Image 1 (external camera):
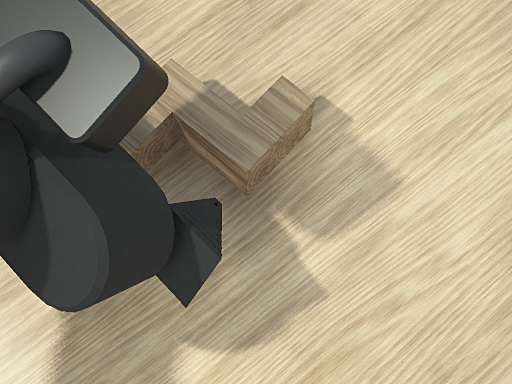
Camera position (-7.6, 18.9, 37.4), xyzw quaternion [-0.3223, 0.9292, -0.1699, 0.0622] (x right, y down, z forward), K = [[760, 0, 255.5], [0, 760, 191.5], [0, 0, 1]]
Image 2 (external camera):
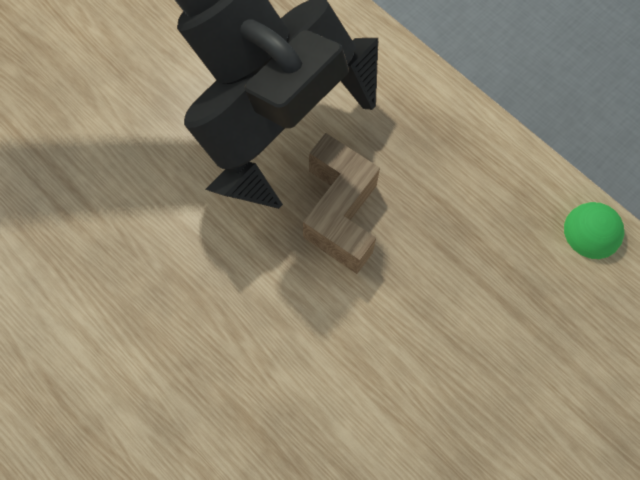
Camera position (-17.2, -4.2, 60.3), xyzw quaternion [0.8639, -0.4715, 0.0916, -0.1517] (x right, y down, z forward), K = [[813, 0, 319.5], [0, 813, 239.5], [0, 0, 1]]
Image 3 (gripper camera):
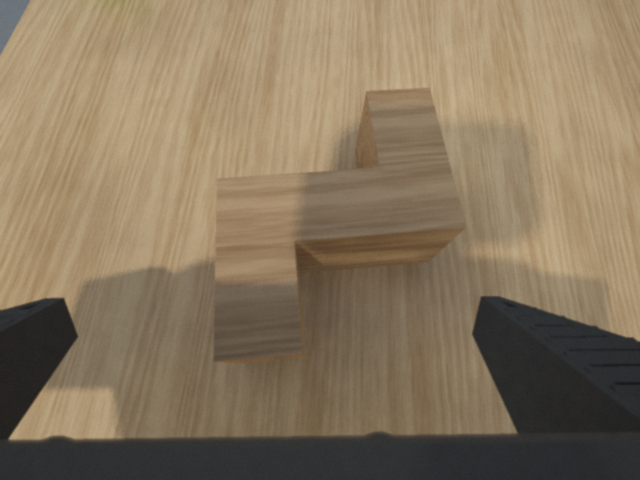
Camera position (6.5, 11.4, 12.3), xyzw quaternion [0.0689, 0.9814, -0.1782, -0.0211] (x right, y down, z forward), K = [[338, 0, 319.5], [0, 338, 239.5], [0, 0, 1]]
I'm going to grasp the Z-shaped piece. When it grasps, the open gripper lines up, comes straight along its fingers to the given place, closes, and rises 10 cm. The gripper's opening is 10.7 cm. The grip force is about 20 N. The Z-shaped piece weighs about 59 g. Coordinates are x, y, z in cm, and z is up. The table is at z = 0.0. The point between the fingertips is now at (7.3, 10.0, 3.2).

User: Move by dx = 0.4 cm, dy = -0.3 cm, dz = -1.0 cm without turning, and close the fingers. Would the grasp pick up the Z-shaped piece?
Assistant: Yes

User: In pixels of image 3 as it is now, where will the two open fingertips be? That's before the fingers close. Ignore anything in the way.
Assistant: (80, 314) and (444, 312)

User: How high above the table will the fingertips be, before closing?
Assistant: 2.2 cm

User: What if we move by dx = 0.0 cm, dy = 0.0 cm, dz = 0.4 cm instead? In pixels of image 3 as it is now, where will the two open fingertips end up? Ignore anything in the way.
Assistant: (61, 315) and (482, 313)
